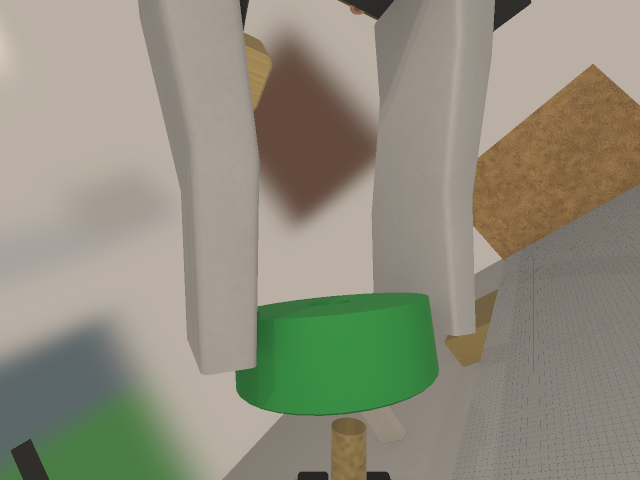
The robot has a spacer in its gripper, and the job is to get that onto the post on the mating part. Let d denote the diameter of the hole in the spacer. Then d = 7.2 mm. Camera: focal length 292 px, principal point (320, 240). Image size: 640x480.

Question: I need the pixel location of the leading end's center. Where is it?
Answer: (336, 370)
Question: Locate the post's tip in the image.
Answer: (348, 426)
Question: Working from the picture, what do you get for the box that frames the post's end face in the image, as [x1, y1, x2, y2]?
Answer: [331, 417, 366, 435]
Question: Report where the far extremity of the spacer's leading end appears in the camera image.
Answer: (338, 346)
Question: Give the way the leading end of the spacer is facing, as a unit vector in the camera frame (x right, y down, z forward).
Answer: [0.10, 0.99, -0.12]
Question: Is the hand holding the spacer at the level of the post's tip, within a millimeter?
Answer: No
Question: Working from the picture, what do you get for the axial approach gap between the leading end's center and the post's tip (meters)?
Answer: 0.0108 m
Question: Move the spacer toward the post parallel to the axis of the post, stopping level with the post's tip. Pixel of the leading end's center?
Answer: (335, 438)
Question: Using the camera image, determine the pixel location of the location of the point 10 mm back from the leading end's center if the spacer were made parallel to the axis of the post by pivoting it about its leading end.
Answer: (336, 309)
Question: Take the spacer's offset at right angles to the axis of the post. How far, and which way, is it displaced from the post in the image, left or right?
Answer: 2.3 mm left
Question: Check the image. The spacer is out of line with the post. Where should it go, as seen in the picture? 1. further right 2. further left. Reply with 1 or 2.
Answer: 1
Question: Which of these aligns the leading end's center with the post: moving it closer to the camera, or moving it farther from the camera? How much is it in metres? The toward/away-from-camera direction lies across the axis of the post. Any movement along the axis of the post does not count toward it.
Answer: Farther, 0.0043 m
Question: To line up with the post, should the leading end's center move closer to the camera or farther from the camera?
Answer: Farther
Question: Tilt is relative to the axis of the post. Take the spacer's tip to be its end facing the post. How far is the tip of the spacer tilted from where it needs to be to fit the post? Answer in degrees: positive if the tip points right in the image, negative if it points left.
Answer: +7°
